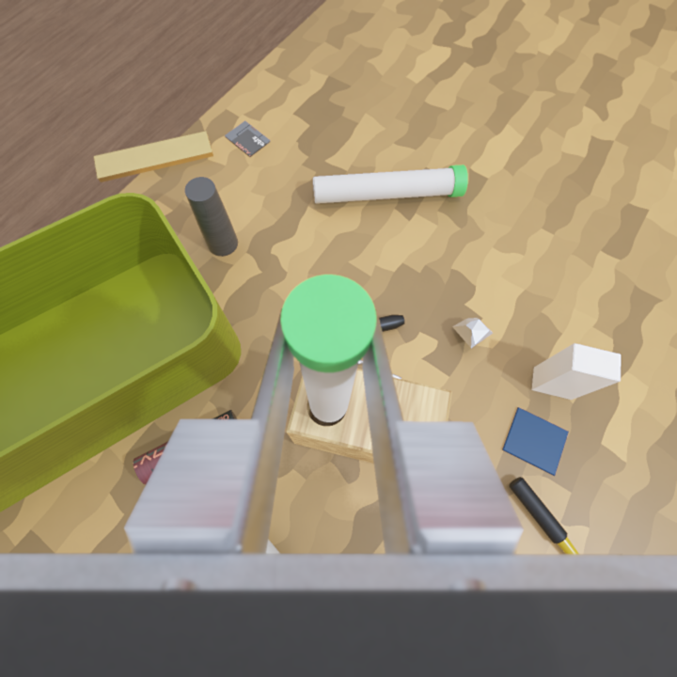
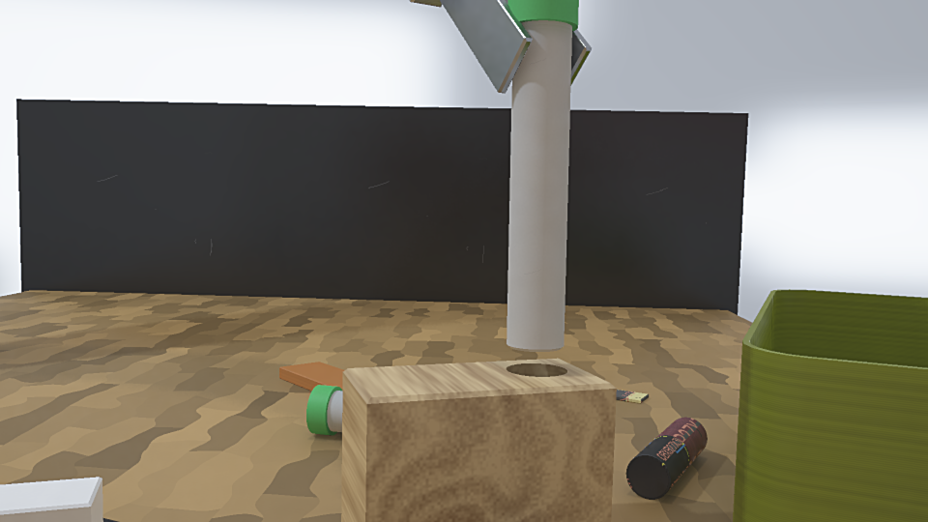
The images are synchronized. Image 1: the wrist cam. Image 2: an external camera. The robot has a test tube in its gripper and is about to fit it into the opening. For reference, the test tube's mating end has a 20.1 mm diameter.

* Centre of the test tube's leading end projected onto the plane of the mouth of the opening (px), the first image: [329, 406]
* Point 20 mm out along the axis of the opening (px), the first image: [326, 398]
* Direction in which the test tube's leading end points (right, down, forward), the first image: [-0.02, 0.33, 0.94]

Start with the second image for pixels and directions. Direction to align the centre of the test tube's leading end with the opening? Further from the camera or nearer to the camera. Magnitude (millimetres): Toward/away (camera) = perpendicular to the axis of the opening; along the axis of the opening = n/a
Further, 0.7 mm

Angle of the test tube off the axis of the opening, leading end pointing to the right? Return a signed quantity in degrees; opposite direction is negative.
0
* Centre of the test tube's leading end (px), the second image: [535, 347]
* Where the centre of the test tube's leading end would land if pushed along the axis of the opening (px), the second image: [534, 370]
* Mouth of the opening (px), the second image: [536, 369]
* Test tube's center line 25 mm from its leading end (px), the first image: [329, 393]
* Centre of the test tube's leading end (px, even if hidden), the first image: [329, 403]
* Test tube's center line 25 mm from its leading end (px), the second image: [536, 276]
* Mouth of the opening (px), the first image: [327, 406]
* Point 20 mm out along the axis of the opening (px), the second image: [538, 313]

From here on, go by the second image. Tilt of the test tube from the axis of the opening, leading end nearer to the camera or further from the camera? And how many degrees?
Nearer, 1°

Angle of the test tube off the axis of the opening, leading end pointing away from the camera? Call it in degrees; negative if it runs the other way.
-1
